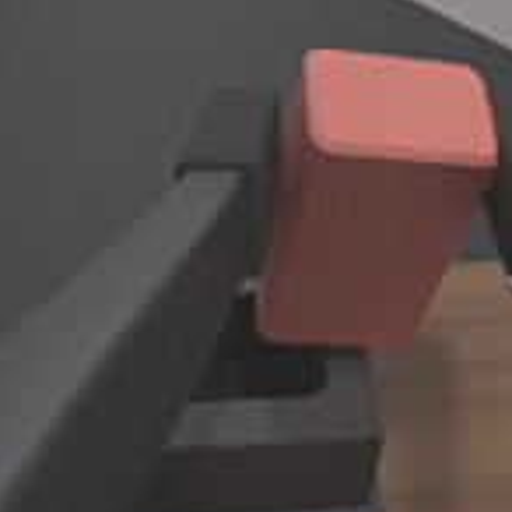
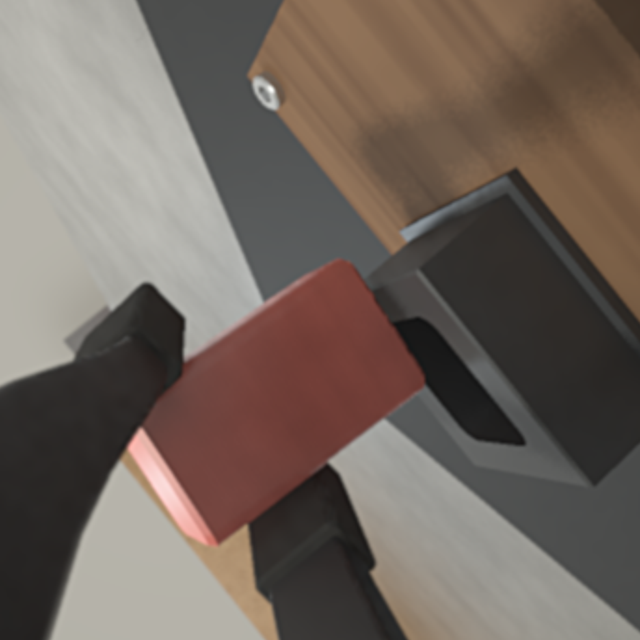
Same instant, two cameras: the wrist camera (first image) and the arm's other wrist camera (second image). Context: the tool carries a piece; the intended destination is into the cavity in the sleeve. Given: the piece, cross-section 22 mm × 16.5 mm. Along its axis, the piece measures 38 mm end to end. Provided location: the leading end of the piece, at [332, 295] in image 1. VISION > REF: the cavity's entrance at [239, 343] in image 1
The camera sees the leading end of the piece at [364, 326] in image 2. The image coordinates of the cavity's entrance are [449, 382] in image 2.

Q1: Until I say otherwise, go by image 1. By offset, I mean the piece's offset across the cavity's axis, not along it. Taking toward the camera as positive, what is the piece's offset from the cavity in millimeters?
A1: -7.3 mm
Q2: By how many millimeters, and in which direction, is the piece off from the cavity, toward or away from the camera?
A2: 7.3 mm away from the camera
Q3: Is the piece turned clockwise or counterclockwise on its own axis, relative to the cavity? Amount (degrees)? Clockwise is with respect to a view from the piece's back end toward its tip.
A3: clockwise, 1.8°
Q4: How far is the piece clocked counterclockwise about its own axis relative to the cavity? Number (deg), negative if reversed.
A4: -1.8
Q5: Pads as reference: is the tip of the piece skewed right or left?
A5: left
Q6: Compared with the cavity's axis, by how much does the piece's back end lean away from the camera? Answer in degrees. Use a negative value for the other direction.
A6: -6.1
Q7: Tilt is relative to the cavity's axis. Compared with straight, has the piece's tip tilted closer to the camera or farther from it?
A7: Farther from the camera.
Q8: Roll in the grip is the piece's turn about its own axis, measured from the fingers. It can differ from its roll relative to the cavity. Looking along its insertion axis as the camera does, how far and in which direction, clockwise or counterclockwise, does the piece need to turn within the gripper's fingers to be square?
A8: It needs to turn 5.6° clockwise in the fingers.
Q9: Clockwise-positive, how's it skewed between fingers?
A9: -5.6°
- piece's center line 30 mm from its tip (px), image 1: [385, 149]
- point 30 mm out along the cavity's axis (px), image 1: [249, 174]
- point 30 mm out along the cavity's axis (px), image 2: [293, 522]
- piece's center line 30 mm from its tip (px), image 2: [203, 442]
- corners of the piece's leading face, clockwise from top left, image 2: [308, 278], [349, 258], [428, 380], [378, 386]
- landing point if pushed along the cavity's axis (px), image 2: [378, 314]
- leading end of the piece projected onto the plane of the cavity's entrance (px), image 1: [330, 308]
